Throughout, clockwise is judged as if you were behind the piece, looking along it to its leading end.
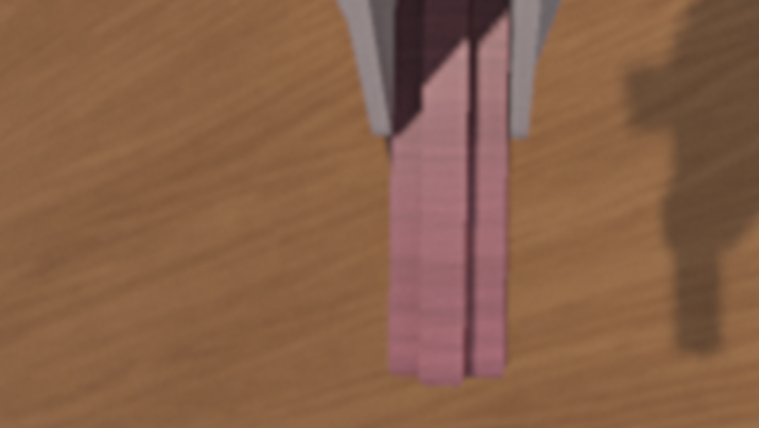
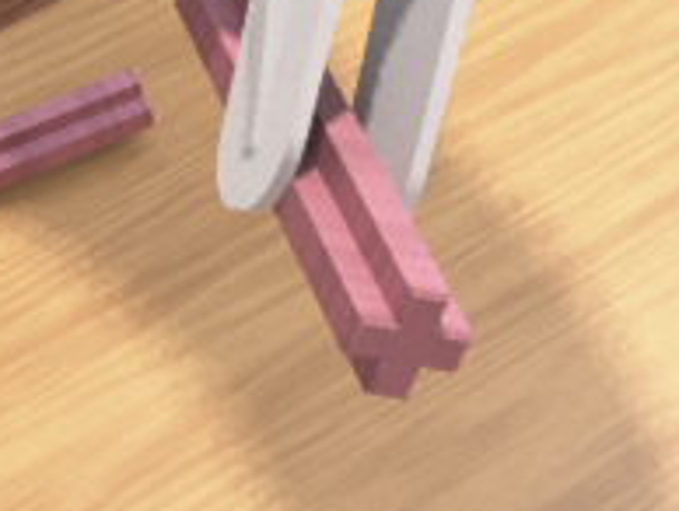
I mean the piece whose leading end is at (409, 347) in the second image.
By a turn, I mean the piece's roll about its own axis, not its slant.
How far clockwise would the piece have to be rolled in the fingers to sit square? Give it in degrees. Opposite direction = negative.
-5
